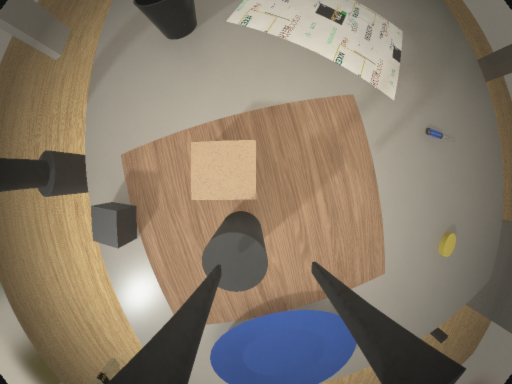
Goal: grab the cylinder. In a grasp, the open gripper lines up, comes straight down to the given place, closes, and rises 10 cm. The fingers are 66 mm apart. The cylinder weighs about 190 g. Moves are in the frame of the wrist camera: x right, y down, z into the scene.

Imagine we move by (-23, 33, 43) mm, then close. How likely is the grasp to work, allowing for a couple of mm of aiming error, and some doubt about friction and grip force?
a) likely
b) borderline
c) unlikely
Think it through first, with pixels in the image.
Open fingertips: (207, 281) and (274, 282)
Their height above the table: 71 mm
Way in: clear.
Between the pads: nothing. They close 3 mm to the side of it.
Answer: c

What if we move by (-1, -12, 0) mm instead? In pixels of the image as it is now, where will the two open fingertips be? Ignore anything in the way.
(219, 254) and (311, 251)

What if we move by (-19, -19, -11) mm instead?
(190, 247) and (290, 247)

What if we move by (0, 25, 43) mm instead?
(230, 276) and (297, 274)

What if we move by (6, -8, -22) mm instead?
(224, 271) and (330, 267)
